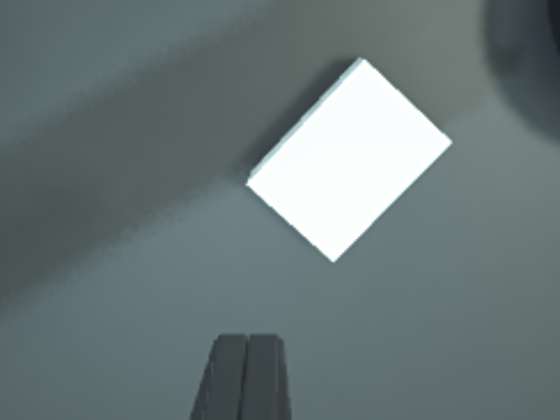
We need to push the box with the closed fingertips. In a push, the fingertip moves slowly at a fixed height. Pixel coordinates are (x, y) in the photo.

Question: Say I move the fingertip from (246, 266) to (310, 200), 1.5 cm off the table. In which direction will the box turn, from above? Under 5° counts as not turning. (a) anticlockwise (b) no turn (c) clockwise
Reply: b
